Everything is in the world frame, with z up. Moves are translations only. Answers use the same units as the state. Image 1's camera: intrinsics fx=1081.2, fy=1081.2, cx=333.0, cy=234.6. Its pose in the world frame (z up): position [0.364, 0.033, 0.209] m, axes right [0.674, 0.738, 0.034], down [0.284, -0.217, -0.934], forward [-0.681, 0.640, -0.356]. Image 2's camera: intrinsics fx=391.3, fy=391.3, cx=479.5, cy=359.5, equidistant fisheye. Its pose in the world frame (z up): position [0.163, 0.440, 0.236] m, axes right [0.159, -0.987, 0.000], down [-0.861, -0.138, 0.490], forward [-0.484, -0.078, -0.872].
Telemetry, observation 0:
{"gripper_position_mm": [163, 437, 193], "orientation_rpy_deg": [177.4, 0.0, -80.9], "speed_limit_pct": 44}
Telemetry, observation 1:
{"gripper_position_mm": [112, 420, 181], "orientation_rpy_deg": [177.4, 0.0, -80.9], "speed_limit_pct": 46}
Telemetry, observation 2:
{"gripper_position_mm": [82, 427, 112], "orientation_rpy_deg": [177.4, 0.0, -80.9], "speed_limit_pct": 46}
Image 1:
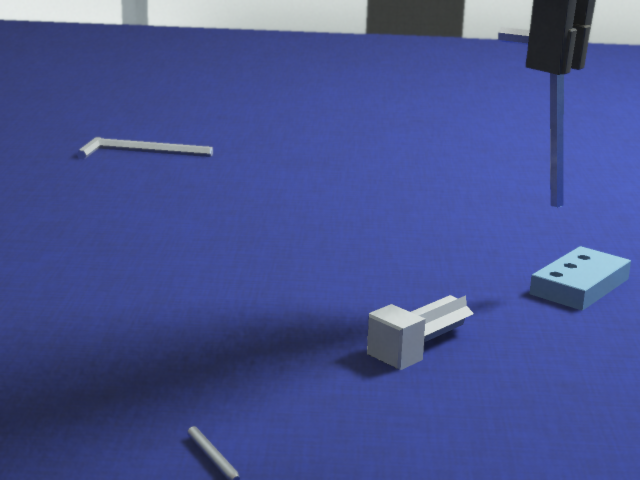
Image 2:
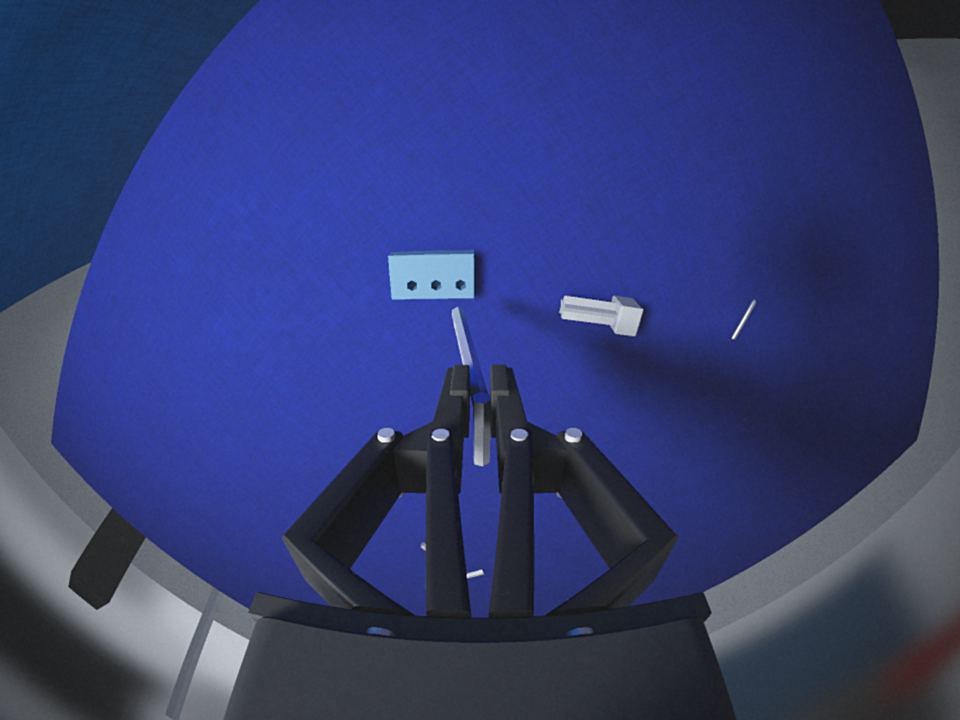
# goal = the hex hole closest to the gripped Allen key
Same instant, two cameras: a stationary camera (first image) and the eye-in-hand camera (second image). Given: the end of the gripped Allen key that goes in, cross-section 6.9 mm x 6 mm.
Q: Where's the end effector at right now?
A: [82, 427, 112]
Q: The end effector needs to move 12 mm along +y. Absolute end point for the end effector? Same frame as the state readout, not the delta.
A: [82, 439, 112]
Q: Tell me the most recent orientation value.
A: [177.4, 0.0, -80.9]
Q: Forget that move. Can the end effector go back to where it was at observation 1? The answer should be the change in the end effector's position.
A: [30, -7, 69]
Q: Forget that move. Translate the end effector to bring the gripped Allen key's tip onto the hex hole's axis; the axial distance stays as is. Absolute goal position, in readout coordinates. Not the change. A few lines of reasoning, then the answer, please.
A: Now at [82, 427, 112]
Move by [4, 1, 0]
x: 82 + 4 = 86
y: 427 + 1 = 428
z: 112 + 0 = 112
=> [86, 428, 112]
